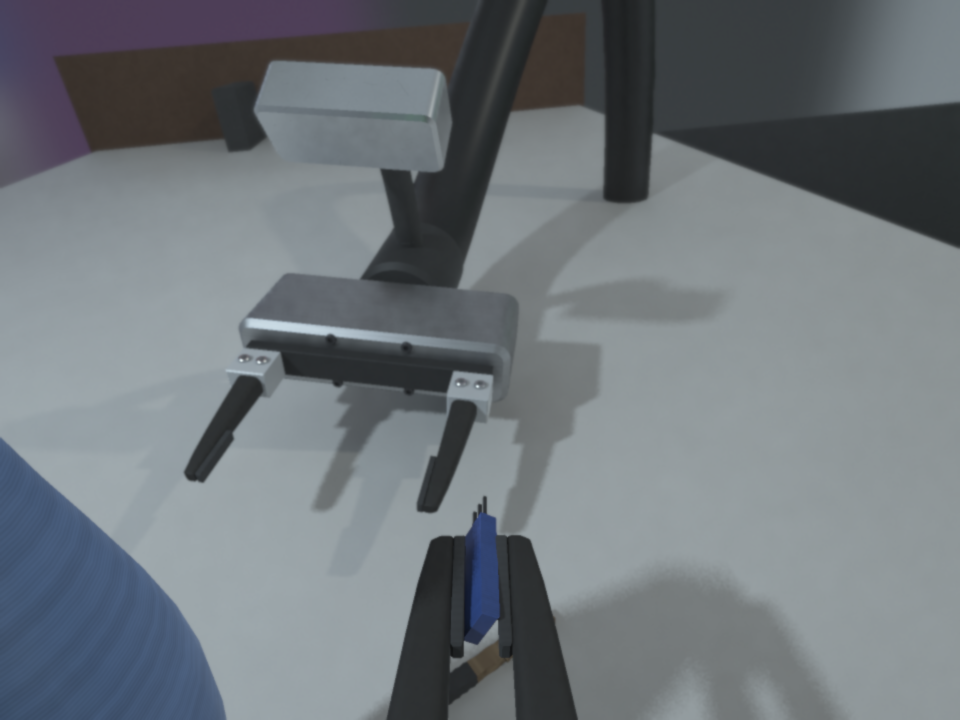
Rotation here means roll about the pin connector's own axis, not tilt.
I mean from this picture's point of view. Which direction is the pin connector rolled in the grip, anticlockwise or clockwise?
clockwise
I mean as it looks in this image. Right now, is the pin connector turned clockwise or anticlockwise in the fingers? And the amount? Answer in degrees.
26.5° clockwise
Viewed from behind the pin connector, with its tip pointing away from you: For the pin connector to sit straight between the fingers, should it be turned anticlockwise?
yes
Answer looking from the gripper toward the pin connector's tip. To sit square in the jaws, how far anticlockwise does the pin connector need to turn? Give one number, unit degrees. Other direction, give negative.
26.5
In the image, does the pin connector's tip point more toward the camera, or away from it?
away
